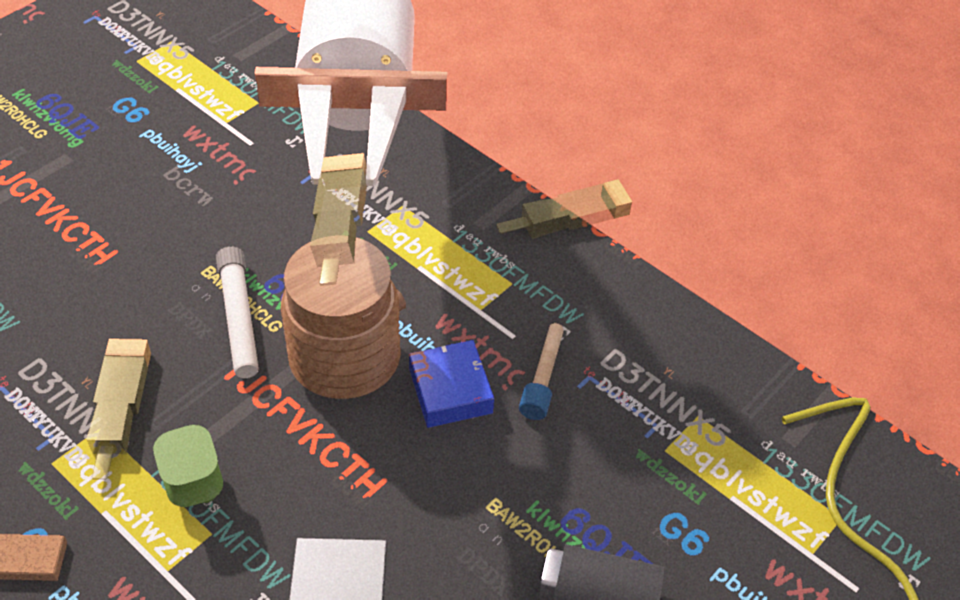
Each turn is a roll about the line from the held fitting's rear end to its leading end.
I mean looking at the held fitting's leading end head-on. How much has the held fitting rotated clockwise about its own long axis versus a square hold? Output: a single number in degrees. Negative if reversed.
-11
